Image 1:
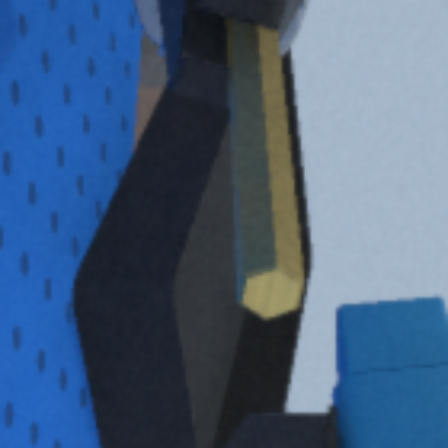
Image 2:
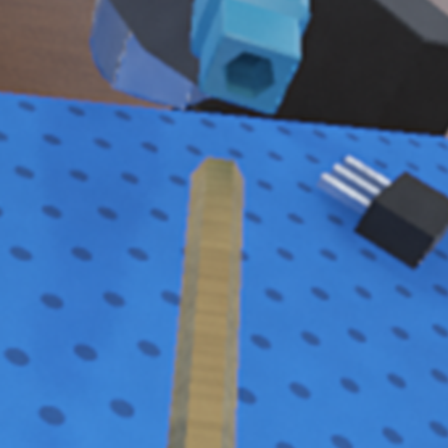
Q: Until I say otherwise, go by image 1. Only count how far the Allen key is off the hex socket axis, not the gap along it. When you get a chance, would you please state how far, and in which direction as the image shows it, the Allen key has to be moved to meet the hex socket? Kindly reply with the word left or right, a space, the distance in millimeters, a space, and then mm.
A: right 10.2 mm
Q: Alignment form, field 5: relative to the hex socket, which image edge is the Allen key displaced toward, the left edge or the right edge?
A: Left edge
